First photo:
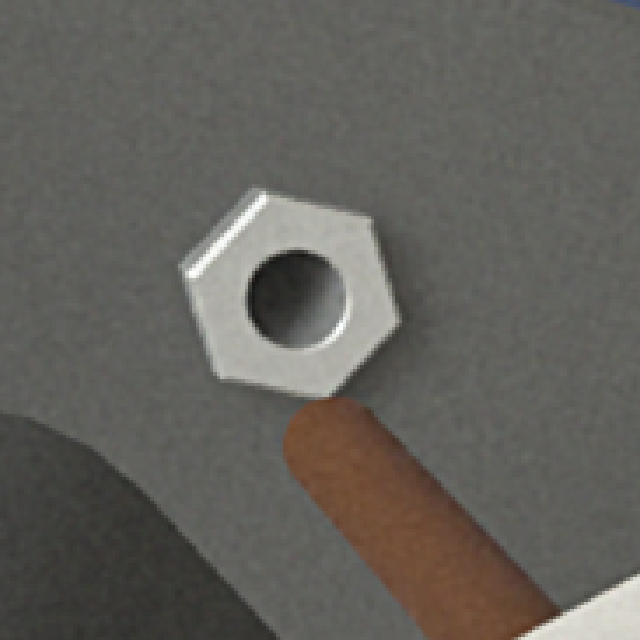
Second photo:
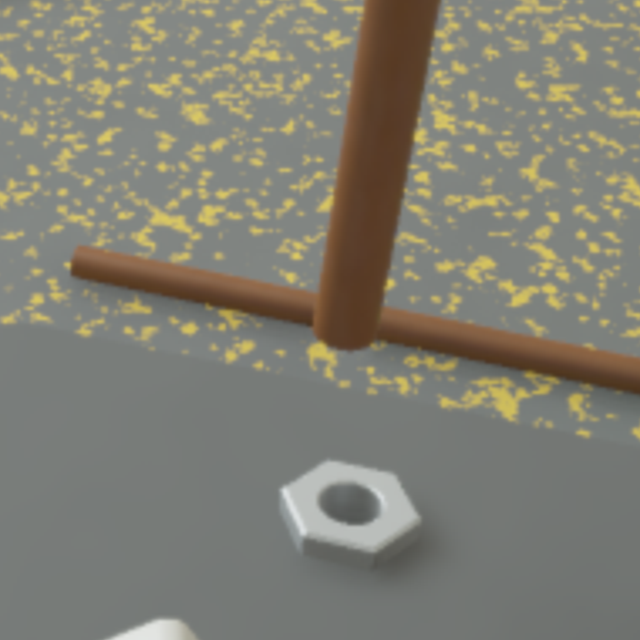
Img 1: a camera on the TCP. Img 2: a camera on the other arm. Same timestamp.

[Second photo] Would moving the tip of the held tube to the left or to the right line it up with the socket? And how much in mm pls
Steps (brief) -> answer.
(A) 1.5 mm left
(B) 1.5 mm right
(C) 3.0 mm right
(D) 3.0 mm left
Tip at (344, 331), socket at (351, 502)
Gap along the axis ≈ 24.1 mm
Pushed straight in, it lands at (318, 520)
Its miss has a component of 29.8 px to the left
Scale that way ≈ 9.81 px/mm
Offset = 29.8 / 9.81 = 3.0 mm
Answer: C
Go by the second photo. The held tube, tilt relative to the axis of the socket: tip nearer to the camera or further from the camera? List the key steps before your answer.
Tip at (344, 331)
30 mm back along its center line: (394, 46)
If it were straight, that would be at (385, 40)
The difference has a component of 5.0 px nearer to the camera
At about 5.32 px/mm, that's 5.0 / 5.32 = 0.9 mm
Its rear end leans asin(0.9 / 30) = 2° that way, so its tip points further from the camera
Answer: further
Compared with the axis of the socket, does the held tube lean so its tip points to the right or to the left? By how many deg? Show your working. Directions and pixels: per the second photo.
Tip at (344, 331)
30 mm back along its center line: (394, 46)
If it were straight, that would be at (385, 40)
The difference has a component of 10.1 px to the right
At about 12.24 px/mm, that's 10.1 / 12.24 = 0.8 mm
Its rear end leans asin(0.8 / 30) = 2° that way, so its tip points to the left
Answer: left, 2°
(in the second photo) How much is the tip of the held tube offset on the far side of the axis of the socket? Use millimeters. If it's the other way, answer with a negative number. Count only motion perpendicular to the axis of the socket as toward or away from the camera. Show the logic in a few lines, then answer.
The second photo: tip at (344, 331), socket at (351, 502)
The first photo: tip at (333, 445), socket at (297, 300)
Let g be the gap along the axis, d the offset away from the second photo's camera, and s the offset to the right in the second photo
s ≈ -3.0 mm
In the second photo it looks 15.9 mm out along the axis: 0.76 g + 0.65 d + 0.01 s = 15.9
In the first photo it looks 7.3 mm out along the axis: 0.31 g - 0.58 d + 0.76 s = 7.3
Solving: g = 24.1 mm, d = -3.6 mm
Answer: -3.6
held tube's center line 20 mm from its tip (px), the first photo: (431, 555)
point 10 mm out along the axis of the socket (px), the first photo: (334, 336)
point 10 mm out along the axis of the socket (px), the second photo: (362, 428)
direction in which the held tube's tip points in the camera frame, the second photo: [-0.01, 0.77, 0.64]
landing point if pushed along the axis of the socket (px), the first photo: (245, 348)
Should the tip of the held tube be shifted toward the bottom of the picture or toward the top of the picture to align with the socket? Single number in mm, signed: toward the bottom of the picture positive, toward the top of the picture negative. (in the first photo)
-2.8
